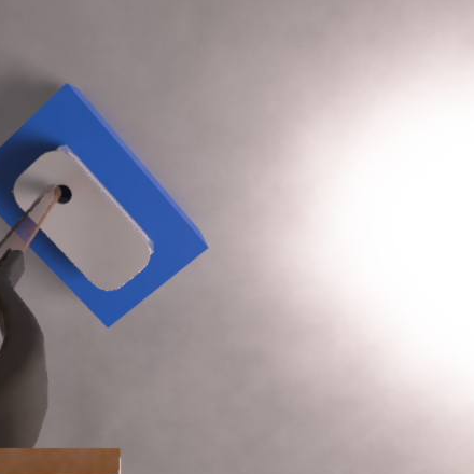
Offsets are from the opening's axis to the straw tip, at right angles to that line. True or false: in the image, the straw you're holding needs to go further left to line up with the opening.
False
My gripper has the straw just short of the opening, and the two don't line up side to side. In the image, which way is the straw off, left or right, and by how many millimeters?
Left, 5 mm
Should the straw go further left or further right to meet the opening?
right
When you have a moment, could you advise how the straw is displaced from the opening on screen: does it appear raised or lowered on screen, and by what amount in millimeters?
Raised, 2 mm
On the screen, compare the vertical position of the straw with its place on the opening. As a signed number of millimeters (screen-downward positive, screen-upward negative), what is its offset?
-2 mm
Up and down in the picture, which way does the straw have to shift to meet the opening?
Down
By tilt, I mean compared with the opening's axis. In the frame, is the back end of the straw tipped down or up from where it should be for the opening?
down
